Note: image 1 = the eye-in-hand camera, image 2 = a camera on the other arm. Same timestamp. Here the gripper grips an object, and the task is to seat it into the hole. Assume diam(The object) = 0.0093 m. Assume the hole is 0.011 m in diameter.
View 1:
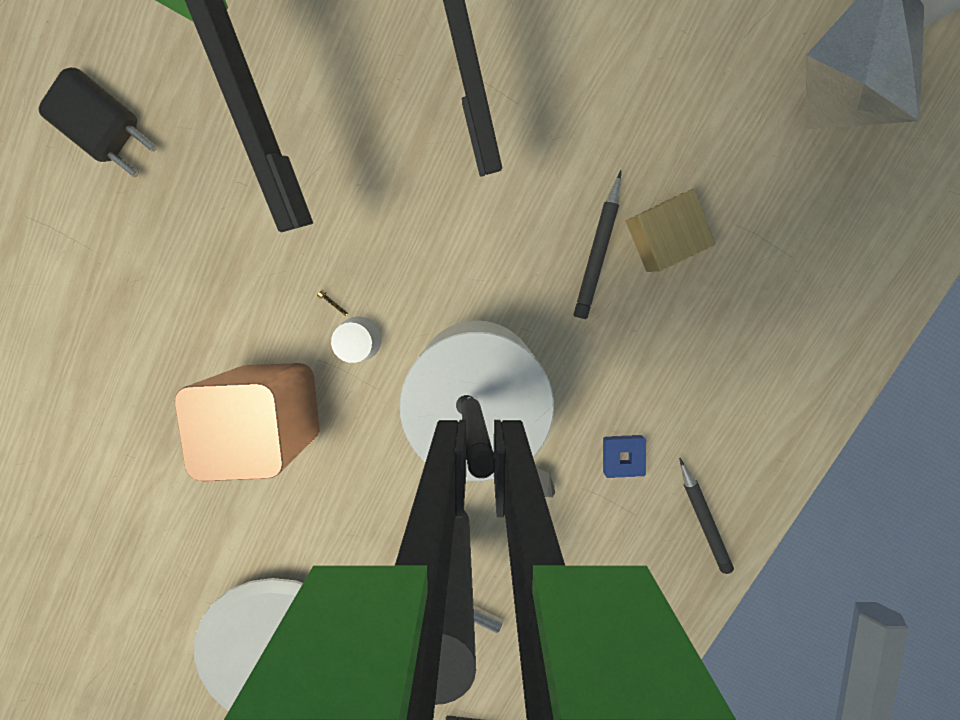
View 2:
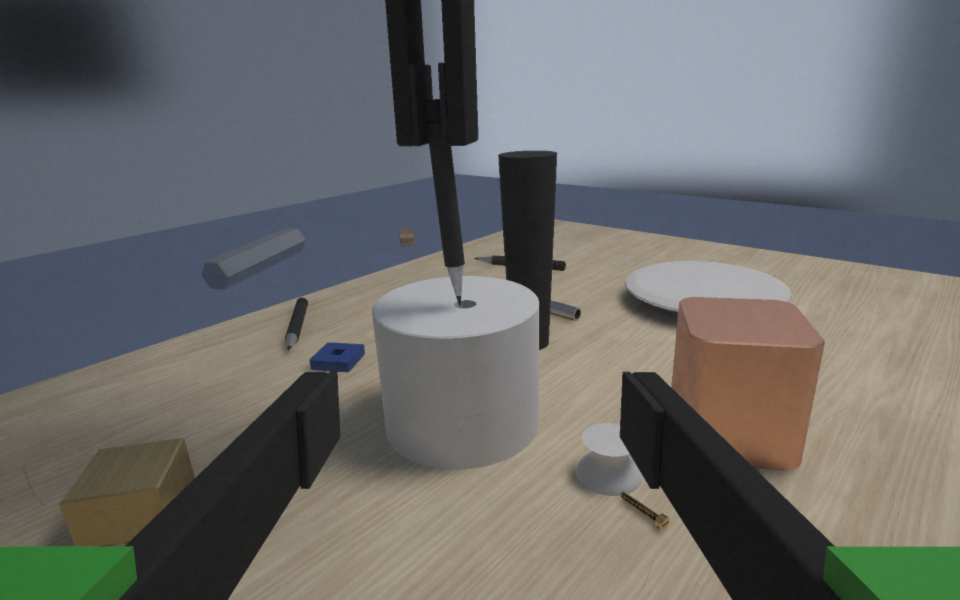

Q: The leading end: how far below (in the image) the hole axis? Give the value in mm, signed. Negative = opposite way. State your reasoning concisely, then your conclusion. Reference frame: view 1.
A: Leading end at x=468, y=397, hole at x=466, y=405
Gap along the axis ≈ 1.2 mm
Pushed straight in, it lands at x=468, y=396
Its miss has a component of 8.4 px toward the top of the picture
Scale that way ≈ 1.88 px/mm
Offset = 8.4 / 1.88 = 4.5 mm
=> -4.5
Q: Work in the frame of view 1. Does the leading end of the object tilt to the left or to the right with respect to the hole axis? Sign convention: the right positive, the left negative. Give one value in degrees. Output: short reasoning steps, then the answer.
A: Leading end at x=468, y=397
50 mm back along its center line: x=474, y=426
If it were straight, that would be at x=467, y=427
The difference has a component of 7.5 px to the right
At about 2.46 px/mm, that's 7.5 / 2.46 = 3.0 mm
Its rear end leans asin(3.0 / 50) = 3° that way, so its leading end points to the left
=> -3
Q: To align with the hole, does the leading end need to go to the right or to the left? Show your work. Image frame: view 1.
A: Leading end at x=468, y=397, hole at x=466, y=405
Gap along the axis ≈ 1.2 mm
Pushed straight in, it lands at x=468, y=396
Its miss has a component of 2.5 px to the right
Scale that way ≈ 1.94 px/mm
Offset = 2.5 / 1.94 = 1.3 mm
=> Left
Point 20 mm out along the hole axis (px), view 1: x=465, y=416
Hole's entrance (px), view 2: x=465, y=304
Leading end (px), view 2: x=459, y=305
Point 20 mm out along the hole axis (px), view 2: x=463, y=264
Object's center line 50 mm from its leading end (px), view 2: x=446, y=199
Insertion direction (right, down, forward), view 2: [0.04, 0.93, 0.36]
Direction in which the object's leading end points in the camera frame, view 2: [0.10, 0.93, 0.35]
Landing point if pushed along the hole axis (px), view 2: x=459, y=307
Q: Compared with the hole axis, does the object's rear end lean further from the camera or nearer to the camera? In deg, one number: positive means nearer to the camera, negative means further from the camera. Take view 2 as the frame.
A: -1
